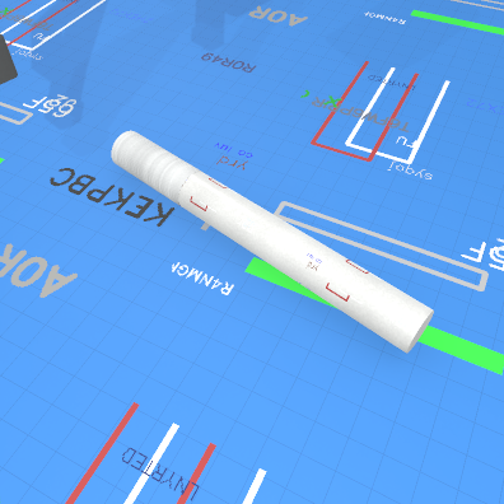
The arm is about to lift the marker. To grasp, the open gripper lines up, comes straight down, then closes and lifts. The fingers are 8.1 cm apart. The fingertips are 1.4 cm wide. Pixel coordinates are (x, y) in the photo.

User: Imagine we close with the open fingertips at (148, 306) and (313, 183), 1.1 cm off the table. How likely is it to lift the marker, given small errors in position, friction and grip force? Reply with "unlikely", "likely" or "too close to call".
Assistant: too close to call
